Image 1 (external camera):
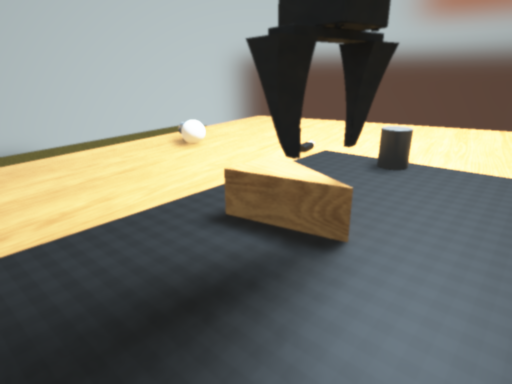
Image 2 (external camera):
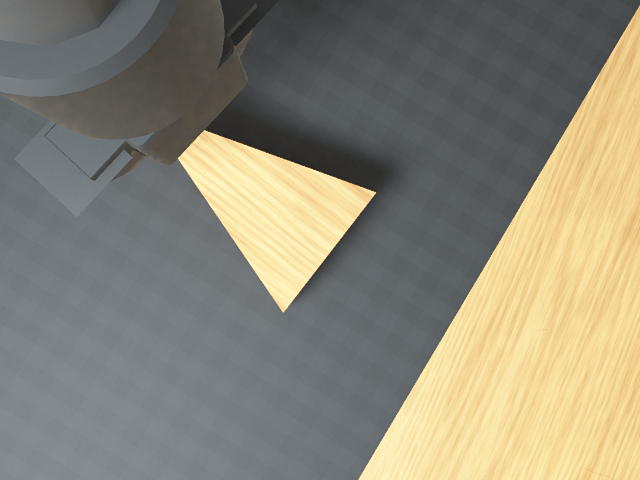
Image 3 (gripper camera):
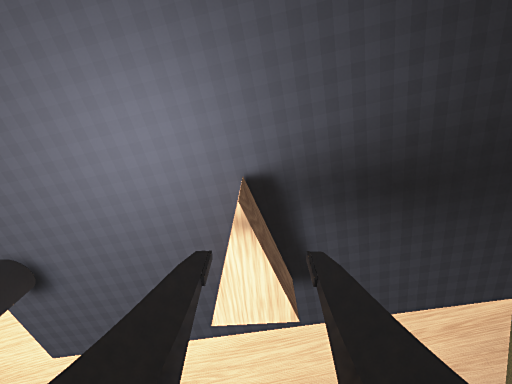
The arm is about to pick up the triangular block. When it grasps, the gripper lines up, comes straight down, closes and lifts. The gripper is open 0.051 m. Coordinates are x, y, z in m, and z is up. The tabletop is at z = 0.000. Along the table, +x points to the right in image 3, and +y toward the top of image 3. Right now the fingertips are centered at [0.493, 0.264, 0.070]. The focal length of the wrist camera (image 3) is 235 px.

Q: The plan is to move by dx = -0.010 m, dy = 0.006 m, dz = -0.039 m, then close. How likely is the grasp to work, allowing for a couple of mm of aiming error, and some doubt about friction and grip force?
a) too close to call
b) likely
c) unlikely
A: b

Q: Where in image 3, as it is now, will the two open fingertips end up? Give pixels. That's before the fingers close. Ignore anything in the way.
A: [206, 210] and [281, 210]

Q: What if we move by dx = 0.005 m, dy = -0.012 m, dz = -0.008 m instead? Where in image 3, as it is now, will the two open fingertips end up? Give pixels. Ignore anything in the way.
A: [225, 262] and [310, 262]

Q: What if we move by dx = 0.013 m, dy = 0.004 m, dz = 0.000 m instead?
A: [235, 248] and [330, 248]
